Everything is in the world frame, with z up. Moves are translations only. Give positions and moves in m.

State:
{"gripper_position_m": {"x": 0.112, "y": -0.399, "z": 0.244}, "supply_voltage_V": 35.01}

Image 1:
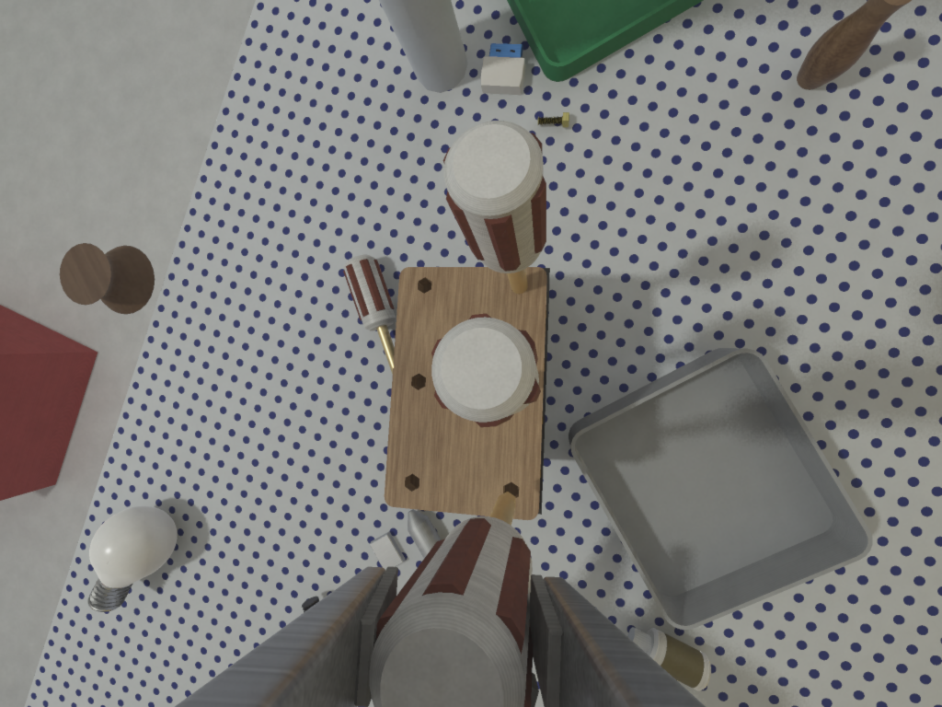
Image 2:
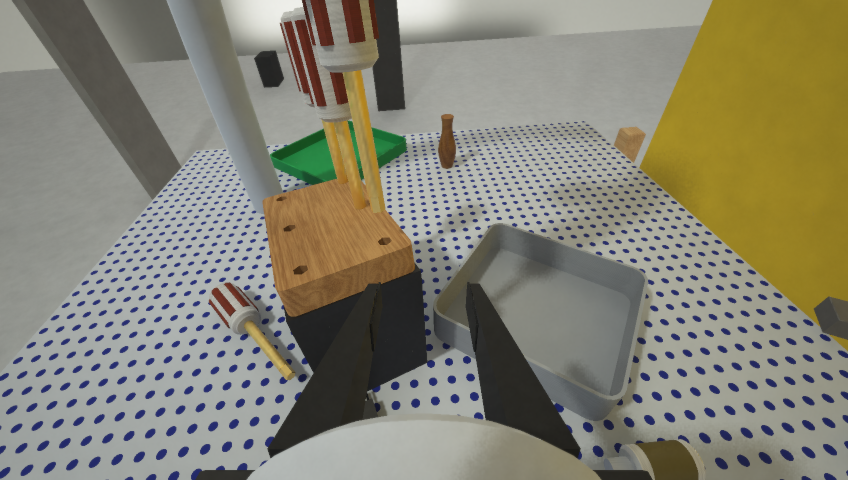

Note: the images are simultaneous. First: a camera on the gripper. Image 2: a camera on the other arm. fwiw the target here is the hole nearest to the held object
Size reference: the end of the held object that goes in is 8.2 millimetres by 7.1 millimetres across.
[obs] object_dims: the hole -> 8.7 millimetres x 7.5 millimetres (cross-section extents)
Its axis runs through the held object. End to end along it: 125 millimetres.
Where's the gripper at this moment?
{"x": 0.112, "y": -0.399, "z": 0.244}

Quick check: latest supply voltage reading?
35.01 V
